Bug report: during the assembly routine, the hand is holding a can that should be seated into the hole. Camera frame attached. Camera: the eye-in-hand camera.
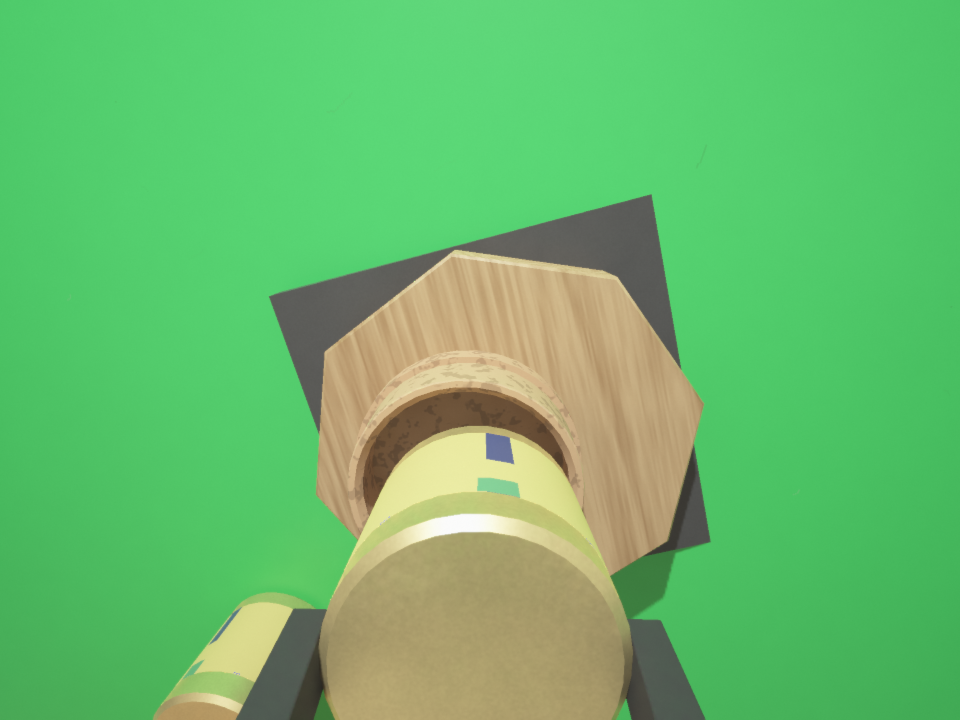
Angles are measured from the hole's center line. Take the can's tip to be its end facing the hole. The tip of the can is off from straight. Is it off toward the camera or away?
away
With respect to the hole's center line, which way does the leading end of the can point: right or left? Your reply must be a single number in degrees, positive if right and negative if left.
0
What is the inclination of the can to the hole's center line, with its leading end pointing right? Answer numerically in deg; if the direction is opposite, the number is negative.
0
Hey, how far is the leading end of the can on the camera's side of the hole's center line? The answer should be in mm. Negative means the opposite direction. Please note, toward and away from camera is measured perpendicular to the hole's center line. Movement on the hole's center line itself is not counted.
-2.5
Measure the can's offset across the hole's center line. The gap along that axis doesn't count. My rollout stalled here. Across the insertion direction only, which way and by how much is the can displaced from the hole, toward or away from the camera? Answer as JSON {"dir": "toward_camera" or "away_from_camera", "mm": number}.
{"dir": "away_from_camera", "mm": 2.5}
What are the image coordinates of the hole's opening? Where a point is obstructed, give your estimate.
(465, 493)
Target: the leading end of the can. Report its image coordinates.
(477, 519)
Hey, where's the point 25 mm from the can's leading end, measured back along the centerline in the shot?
(476, 568)
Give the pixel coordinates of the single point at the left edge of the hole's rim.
(361, 487)
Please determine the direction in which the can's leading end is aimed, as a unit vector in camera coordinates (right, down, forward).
[0.00, -0.15, 0.99]
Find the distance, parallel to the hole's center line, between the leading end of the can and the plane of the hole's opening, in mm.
9.4 mm
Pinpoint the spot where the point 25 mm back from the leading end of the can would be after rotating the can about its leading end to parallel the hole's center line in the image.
(475, 578)
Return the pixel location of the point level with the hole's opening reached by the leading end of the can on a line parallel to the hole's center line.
(478, 501)
